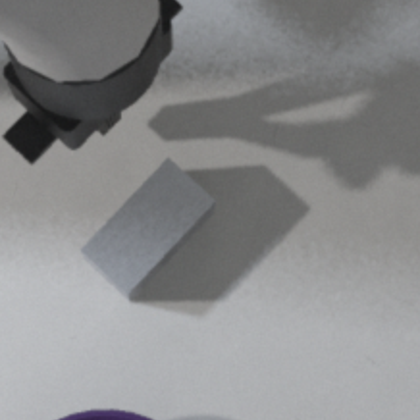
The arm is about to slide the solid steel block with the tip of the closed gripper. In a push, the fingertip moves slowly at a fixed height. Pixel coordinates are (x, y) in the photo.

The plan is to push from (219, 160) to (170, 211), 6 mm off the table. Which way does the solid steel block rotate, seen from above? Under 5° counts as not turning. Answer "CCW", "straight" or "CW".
straight
